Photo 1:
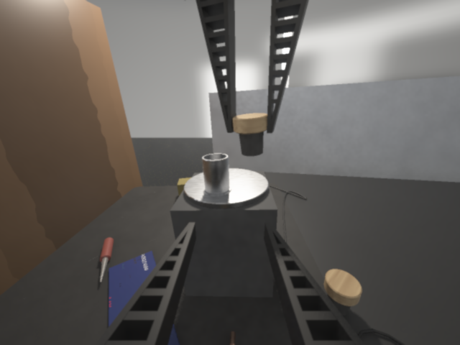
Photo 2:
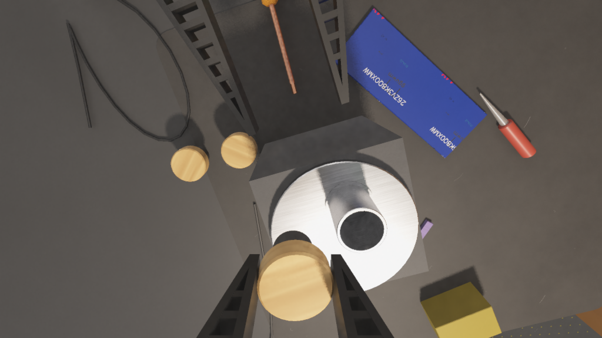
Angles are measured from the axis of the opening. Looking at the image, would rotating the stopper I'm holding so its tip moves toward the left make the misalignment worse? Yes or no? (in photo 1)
No

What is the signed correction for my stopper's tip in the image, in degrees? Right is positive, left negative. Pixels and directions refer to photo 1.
-3°

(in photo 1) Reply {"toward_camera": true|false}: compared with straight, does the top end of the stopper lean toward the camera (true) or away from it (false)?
{"toward_camera": true}

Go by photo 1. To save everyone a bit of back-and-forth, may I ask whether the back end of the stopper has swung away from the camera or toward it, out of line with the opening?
Toward

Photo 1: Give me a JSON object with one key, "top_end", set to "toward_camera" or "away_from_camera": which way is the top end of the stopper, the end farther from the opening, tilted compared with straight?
{"top_end": "toward_camera"}

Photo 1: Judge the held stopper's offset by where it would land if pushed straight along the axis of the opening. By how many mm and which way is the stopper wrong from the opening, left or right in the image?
38 mm right

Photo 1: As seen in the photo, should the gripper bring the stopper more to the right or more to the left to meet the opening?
It should bring it more to the left.

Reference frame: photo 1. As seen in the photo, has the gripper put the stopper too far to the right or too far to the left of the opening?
It has put it too far to the right.

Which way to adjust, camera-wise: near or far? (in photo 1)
Far.
